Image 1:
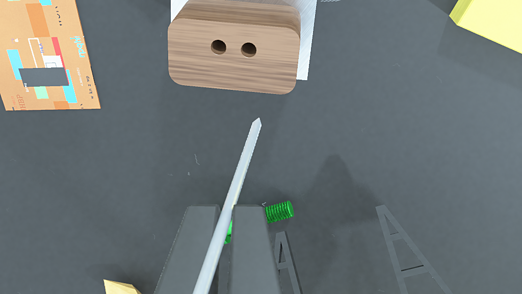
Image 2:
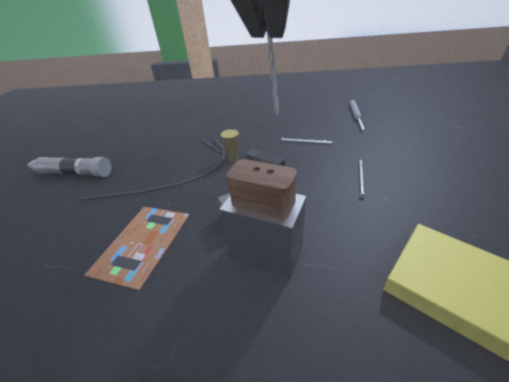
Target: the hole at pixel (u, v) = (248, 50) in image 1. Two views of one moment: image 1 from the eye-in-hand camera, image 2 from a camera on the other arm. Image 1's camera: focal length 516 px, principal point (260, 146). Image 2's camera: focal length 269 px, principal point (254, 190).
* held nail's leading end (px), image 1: (258, 118)
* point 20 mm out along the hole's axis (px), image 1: (242, 73)
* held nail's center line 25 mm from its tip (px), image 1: (241, 169)
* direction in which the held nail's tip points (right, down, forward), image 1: [0.15, -0.51, 0.85]
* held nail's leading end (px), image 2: (277, 115)
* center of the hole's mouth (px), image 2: (270, 171)
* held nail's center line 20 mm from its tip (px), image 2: (273, 77)
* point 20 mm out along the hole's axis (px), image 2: (269, 144)
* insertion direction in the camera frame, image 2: [0.07, 0.77, 0.63]
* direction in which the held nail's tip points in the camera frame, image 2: [0.14, 0.78, 0.61]
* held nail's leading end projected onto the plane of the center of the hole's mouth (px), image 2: (278, 176)
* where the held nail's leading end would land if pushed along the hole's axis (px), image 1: (268, 62)

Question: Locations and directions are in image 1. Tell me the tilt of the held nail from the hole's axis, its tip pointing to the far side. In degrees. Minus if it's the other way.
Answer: -1

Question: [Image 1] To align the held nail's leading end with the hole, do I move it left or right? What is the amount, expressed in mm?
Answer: 7 mm left

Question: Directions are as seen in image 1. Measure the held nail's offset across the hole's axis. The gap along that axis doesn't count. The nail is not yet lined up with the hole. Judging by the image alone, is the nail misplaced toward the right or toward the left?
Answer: Toward the right

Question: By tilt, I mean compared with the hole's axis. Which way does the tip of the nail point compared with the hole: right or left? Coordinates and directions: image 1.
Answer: Right

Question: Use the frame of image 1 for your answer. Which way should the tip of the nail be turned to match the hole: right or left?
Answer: Left

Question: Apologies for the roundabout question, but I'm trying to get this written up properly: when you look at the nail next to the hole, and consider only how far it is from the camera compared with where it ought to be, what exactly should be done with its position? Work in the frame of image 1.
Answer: Move it closer to the camera

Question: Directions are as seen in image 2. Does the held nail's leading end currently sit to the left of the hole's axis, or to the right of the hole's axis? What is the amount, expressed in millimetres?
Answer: 5 mm right

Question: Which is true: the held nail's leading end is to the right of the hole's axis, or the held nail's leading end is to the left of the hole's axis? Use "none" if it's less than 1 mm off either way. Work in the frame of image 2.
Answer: right
